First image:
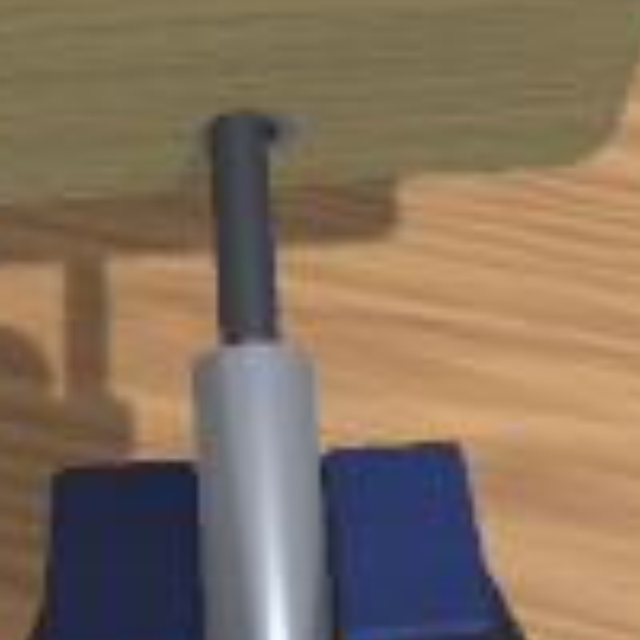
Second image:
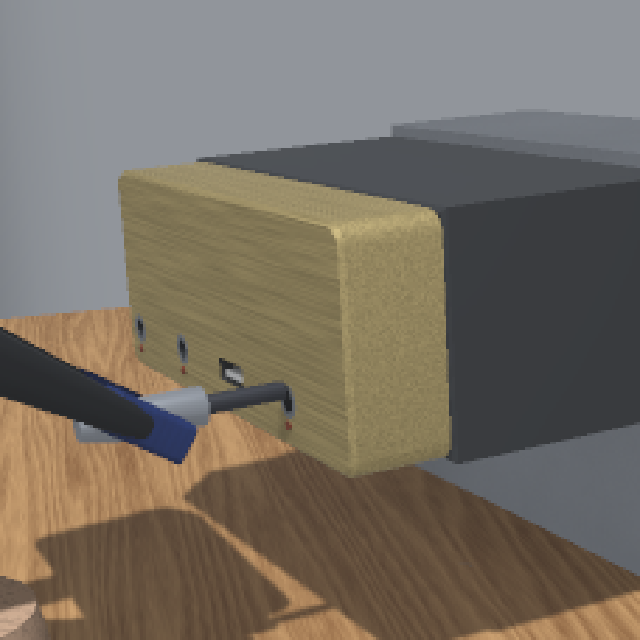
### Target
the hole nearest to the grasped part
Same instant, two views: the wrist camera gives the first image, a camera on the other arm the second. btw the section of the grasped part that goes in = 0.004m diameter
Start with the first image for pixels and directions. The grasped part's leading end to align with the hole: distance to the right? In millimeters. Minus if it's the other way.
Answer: 0.7

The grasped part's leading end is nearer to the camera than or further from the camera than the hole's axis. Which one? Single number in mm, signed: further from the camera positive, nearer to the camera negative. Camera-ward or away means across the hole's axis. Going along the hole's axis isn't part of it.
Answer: -2.3

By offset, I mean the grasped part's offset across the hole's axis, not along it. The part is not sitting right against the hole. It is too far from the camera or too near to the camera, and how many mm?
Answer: Too near to the camera, by 2.3 mm.
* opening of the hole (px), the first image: (246, 133)
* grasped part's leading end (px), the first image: (236, 120)
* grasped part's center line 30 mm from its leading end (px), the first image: (263, 543)
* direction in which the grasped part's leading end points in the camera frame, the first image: [-0.07, -0.90, 0.42]
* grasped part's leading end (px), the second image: (284, 389)
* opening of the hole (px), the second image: (287, 401)
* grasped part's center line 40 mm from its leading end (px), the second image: (94, 426)
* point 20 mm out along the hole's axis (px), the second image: (195, 419)
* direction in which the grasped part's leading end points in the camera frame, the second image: [0.88, -0.17, 0.44]
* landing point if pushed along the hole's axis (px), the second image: (285, 389)
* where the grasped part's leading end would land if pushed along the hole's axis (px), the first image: (235, 119)
